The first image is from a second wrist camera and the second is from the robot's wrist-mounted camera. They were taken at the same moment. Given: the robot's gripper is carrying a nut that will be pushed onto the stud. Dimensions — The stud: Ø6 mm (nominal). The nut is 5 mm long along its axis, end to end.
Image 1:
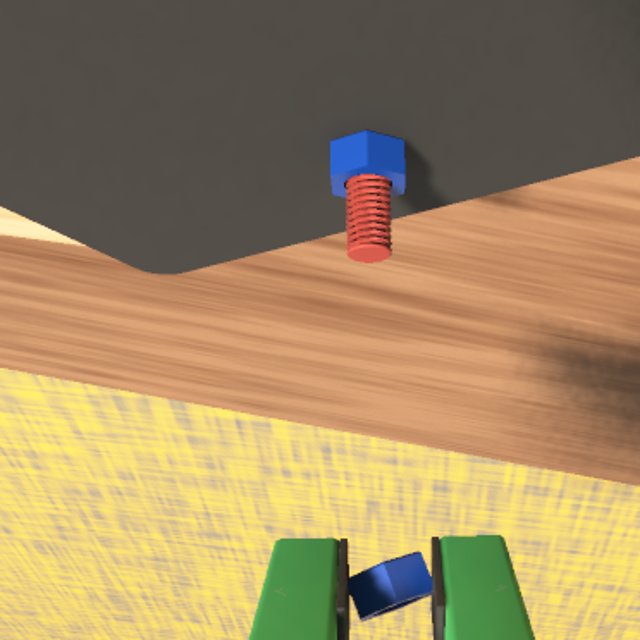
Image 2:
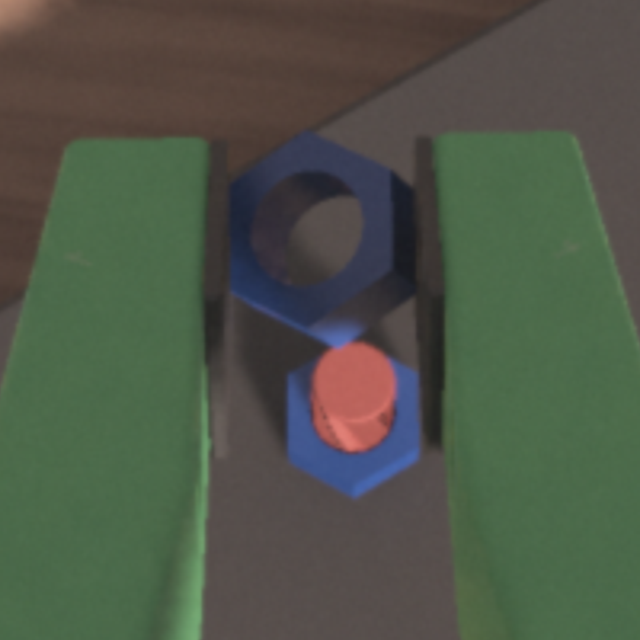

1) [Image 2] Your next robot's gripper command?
Swing the nut's tail end 20.2° right, pivoting on its leading end. Shift the nut 1.1 mm right and 2.2 mm up in the image. Then slide it straight on.
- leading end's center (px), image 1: (382, 567)
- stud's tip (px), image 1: (369, 255)
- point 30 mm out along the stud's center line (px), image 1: (372, 481)
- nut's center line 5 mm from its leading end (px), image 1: (397, 605)
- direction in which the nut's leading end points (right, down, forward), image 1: [-0.36, -0.92, 0.17]
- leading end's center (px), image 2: (339, 252)
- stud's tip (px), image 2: (353, 381)
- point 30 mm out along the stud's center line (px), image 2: (356, 266)
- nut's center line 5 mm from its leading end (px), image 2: (307, 228)
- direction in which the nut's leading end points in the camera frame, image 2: [0.35, 0.33, 0.88]
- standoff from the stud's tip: 41.0 mm
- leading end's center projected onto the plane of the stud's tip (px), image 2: (338, 412)
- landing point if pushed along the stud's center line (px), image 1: (377, 248)

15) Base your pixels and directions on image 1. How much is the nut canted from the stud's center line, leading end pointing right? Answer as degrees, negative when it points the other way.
-20.2

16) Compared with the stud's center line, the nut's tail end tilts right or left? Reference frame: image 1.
right
